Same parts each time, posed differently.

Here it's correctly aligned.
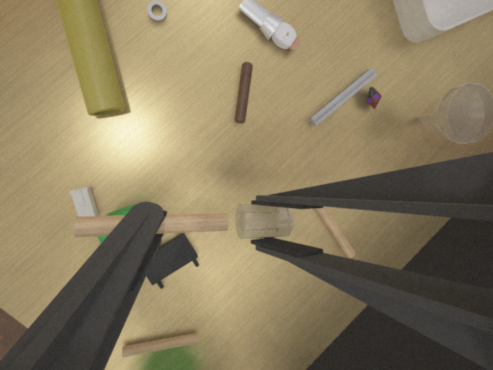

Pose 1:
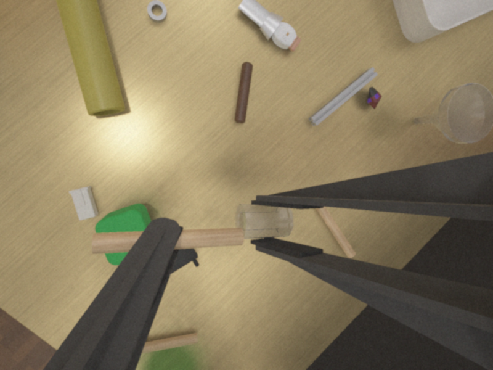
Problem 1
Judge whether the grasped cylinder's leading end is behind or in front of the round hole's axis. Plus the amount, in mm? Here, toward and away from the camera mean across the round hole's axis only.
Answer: 1 mm in front
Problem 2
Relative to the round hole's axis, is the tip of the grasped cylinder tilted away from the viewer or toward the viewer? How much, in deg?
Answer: 0°
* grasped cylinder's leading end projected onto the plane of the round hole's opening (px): (241, 236)

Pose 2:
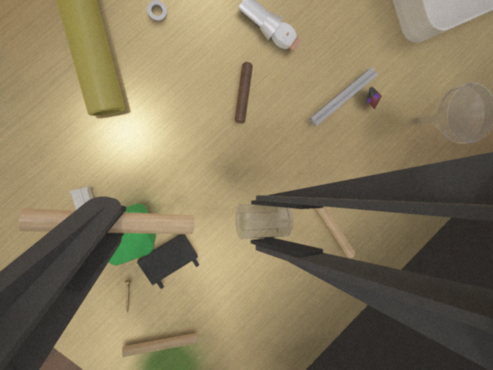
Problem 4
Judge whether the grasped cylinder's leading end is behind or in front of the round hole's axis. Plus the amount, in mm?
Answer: 3 mm in front
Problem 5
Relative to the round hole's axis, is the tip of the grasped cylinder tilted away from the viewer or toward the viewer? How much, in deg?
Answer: 4° away
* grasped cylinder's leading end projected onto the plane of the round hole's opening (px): (242, 223)
